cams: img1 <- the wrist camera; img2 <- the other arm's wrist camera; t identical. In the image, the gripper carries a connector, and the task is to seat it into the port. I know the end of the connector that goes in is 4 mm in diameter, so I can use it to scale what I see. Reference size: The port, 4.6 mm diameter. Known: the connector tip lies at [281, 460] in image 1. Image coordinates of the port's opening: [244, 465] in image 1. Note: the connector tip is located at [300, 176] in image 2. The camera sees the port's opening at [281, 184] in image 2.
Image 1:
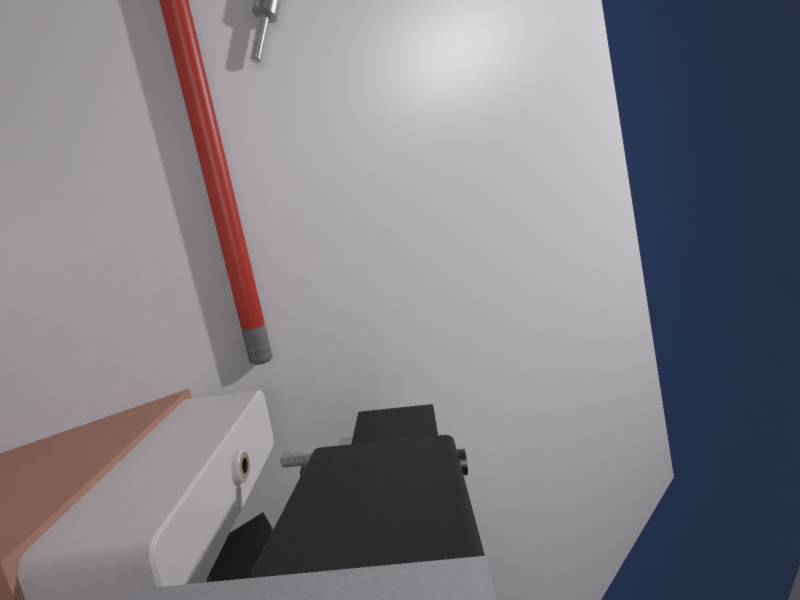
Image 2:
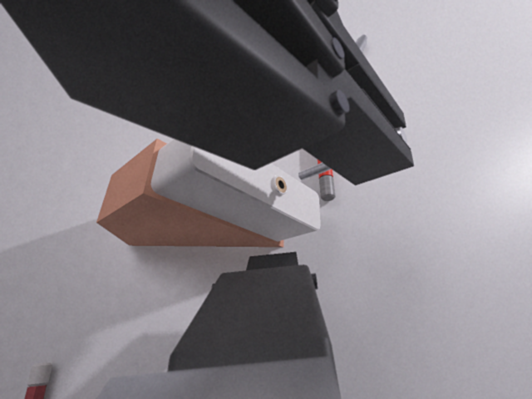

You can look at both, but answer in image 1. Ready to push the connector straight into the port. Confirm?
Yes. It's lined up and straight, so push it straight in.
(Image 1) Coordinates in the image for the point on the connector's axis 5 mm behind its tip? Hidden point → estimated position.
[297, 459]
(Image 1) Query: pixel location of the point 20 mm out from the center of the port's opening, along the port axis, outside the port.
[311, 457]
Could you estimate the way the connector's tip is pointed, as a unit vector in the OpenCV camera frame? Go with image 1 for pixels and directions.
[-0.99, 0.11, 0.02]
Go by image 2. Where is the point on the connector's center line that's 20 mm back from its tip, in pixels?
[339, 160]
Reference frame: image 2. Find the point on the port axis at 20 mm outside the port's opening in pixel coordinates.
[317, 169]
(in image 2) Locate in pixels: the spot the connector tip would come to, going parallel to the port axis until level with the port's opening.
[281, 184]
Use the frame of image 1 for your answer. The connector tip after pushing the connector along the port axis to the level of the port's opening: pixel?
[244, 465]
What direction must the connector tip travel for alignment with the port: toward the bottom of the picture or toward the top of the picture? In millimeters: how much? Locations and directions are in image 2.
0.0 mm
